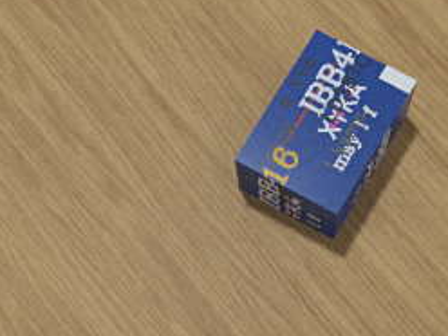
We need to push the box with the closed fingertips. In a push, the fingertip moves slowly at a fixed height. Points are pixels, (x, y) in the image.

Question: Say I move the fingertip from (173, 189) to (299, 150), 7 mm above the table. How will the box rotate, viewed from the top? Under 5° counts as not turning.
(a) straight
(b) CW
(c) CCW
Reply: c
